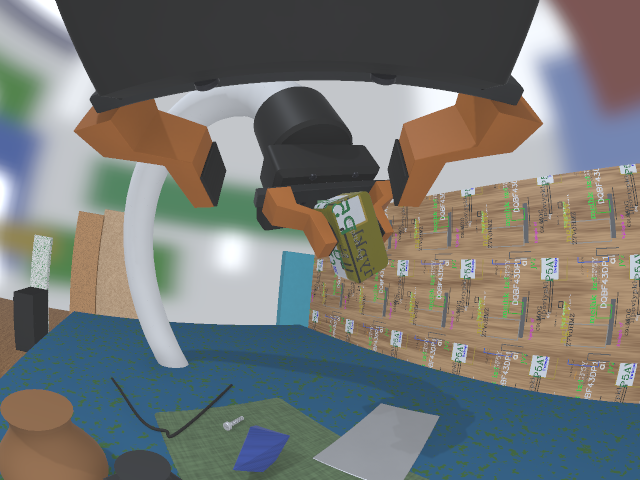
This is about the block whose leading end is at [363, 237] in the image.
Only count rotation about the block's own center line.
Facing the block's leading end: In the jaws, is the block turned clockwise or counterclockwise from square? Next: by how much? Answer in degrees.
Counterclockwise, 15°
